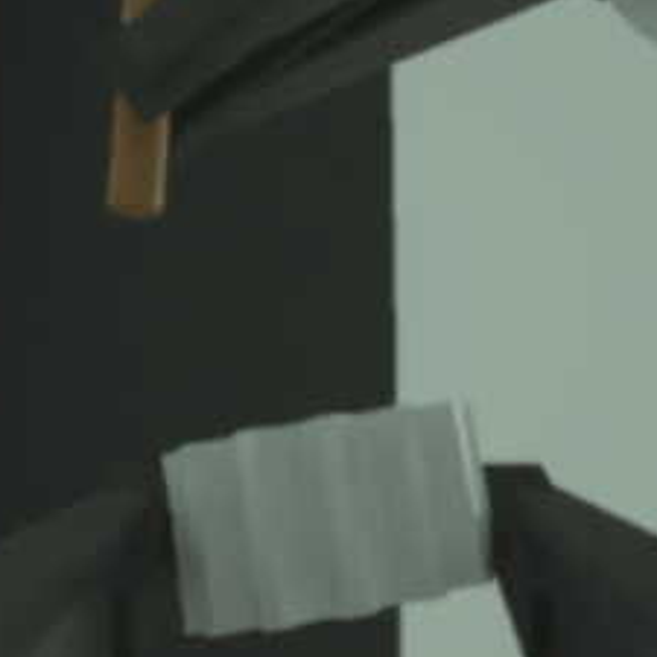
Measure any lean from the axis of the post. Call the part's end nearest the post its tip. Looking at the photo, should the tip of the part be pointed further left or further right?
It should be pointed further right.
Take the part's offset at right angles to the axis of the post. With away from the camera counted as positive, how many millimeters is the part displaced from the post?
1.9 mm
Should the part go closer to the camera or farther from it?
Closer
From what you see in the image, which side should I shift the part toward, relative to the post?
The left
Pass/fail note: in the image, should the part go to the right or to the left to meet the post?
To the left
